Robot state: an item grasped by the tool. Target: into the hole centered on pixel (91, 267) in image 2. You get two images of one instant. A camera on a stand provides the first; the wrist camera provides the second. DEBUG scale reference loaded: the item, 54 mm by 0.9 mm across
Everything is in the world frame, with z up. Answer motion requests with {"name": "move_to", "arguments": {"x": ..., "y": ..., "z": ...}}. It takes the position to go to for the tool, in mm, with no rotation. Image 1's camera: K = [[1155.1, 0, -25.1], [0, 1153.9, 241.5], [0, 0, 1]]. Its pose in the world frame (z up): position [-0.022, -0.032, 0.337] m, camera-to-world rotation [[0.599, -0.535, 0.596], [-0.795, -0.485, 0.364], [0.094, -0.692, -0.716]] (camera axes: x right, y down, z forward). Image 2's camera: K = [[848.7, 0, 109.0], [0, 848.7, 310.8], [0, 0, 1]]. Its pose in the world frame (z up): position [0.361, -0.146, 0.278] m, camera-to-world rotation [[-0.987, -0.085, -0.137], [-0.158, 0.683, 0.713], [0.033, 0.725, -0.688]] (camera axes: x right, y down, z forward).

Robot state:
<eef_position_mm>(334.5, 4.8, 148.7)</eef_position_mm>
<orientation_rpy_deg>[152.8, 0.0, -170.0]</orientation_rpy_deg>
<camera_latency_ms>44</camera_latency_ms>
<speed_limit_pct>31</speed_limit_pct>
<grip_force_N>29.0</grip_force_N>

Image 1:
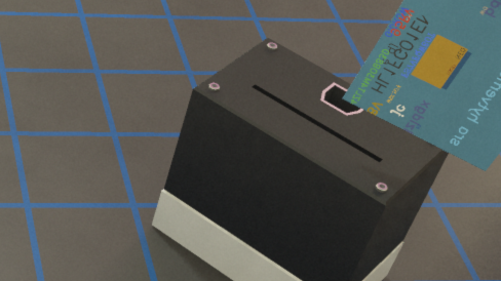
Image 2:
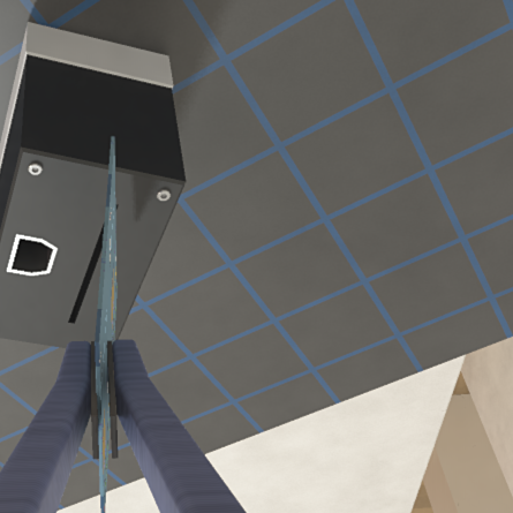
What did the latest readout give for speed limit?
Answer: 31%
